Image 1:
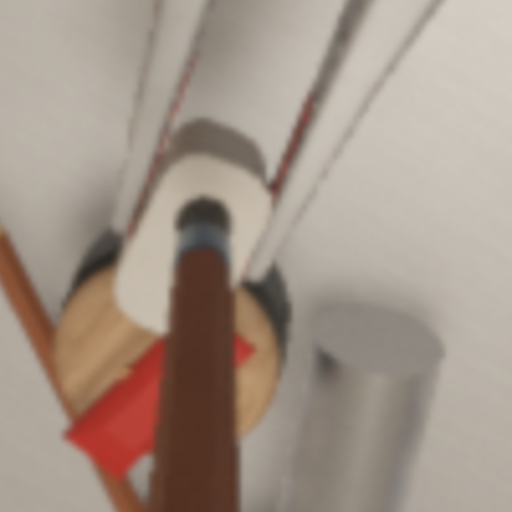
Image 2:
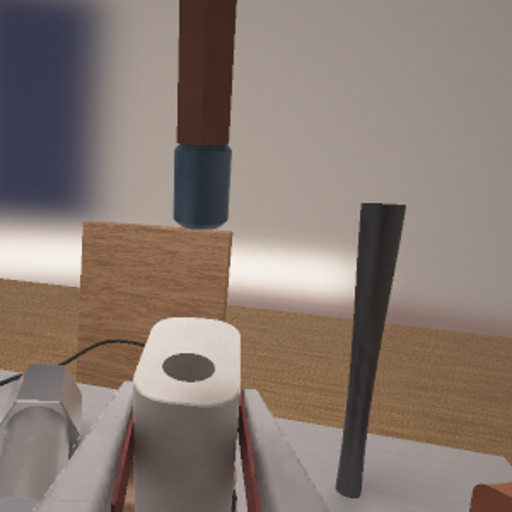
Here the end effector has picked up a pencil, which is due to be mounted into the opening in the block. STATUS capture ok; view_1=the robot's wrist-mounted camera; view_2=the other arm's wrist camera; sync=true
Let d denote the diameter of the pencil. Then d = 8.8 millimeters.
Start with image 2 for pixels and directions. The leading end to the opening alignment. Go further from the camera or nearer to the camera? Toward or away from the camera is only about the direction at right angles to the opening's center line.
Further
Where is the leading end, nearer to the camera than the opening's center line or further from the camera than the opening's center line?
Nearer
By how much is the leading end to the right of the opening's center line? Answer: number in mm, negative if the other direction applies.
1.2
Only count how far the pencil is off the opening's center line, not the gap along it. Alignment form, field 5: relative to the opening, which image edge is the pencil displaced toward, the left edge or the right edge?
Right edge
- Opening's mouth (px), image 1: [204, 224]
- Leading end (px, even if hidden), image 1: [203, 249]
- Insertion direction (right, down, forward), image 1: [0.09, -0.29, 0.95]
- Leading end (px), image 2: [200, 224]
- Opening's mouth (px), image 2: [188, 366]
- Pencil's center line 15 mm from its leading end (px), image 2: [203, 128]
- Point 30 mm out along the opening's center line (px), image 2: [193, 212]
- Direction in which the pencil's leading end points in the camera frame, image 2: [0.00, 0.94, 0.34]
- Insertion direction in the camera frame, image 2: [0.00, 0.94, 0.34]
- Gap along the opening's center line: 29.0 mm
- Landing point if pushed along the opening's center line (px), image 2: [194, 377]
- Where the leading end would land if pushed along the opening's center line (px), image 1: [205, 202]
